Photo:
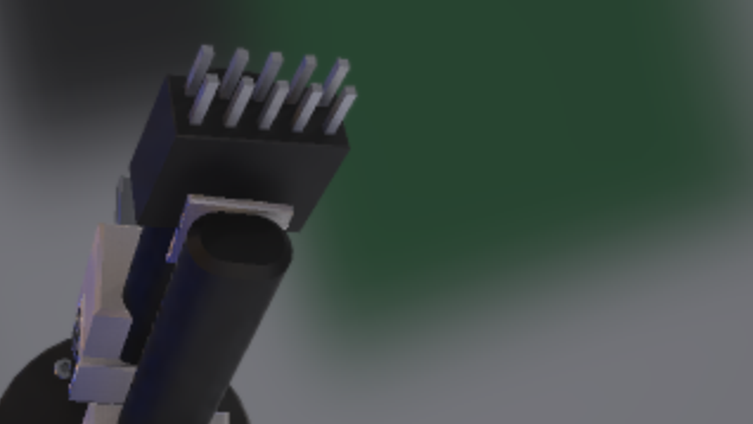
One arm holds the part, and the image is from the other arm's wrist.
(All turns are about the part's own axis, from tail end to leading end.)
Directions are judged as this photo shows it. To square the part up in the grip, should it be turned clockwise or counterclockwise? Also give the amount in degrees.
7° clockwise
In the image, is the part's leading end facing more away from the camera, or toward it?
toward
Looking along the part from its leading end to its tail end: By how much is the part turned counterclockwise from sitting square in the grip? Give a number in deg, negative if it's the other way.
+7
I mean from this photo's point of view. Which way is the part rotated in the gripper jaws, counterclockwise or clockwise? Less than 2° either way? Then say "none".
counterclockwise
